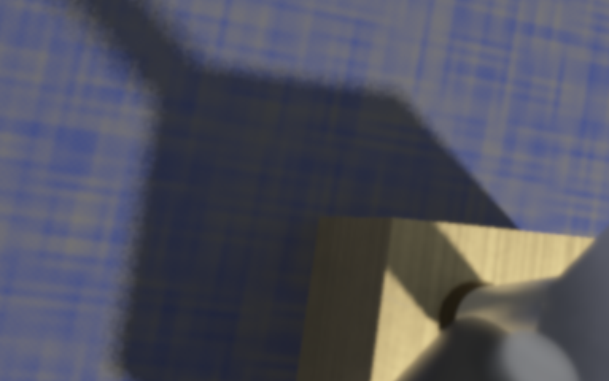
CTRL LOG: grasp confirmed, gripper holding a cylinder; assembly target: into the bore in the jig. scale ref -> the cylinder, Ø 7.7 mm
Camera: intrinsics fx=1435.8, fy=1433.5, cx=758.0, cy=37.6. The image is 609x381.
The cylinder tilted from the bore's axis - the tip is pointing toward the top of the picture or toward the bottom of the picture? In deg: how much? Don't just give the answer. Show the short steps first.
Tip at (485, 320)
10 mm back along its center line: (517, 317)
If it were straight, that would be at (517, 326)
The difference has a component of 9.0 px toward the top of the picture
At about 9.4 px/mm, that's 9.0 / 9.4 = 1.0 mm
Its tail end leans asin(1.0 / 10) = 6° that way, so its tip points toward the bottom of the picture
Final answer: 6° down

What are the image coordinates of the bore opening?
(474, 318)

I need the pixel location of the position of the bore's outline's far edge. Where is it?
(507, 324)

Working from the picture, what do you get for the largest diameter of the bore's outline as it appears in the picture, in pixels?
74

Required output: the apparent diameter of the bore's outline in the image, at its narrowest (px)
68

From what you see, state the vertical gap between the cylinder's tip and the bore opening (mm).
3.7

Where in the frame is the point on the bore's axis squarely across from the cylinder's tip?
(485, 320)

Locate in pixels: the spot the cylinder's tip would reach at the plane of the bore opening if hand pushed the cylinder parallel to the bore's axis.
(474, 318)
